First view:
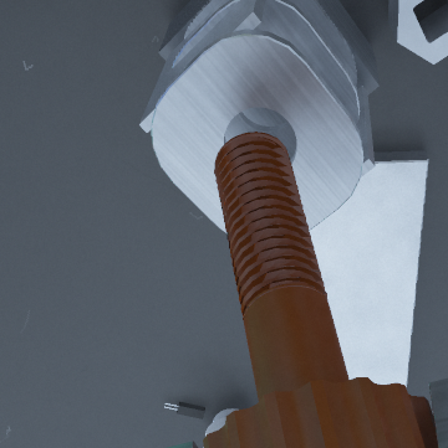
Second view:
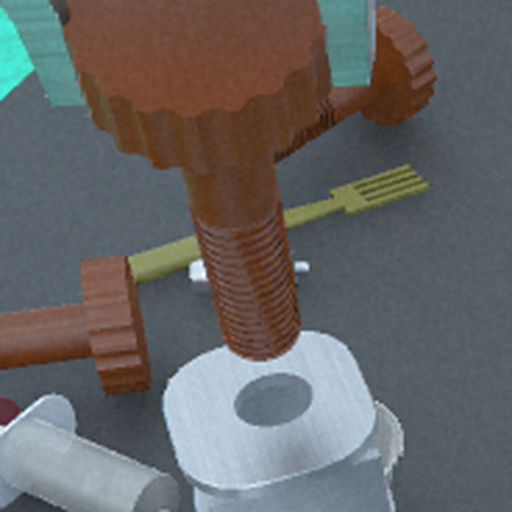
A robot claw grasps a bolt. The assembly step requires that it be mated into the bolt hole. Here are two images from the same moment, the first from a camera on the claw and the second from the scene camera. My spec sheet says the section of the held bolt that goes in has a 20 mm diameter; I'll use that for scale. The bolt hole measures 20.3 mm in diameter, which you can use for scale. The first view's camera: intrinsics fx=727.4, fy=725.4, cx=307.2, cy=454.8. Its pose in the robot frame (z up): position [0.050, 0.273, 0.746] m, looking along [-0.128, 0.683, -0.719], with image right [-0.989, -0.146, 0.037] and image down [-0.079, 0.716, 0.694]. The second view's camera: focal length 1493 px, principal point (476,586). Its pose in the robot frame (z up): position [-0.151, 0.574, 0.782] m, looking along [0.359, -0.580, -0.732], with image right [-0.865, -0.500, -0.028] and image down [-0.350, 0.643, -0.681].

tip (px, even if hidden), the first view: (251,163)
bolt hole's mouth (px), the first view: (260,144)
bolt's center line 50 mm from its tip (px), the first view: (286,312)
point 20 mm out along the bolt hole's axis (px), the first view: (255,178)
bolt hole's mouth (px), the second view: (273,399)
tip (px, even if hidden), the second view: (261,329)
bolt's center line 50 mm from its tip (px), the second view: (233,195)
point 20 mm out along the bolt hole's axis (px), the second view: (257,337)
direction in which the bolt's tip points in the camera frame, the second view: [-0.01, 0.41, 0.91]
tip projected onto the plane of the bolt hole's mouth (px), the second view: (277,389)
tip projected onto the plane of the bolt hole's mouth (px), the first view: (256,131)
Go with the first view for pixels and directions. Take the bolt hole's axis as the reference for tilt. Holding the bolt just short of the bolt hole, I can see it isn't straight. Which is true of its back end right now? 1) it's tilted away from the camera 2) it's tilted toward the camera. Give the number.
1
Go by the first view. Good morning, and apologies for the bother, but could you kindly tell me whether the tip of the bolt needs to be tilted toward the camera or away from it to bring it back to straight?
Away
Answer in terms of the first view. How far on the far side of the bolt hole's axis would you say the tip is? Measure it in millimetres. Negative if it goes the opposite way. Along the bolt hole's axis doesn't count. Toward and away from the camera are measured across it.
-3.4
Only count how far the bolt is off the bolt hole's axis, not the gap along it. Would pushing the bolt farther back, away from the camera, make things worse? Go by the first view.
No
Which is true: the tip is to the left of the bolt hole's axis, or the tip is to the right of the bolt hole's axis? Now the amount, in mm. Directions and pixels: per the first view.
left, 1.5 mm
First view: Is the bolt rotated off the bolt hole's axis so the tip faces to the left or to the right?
left
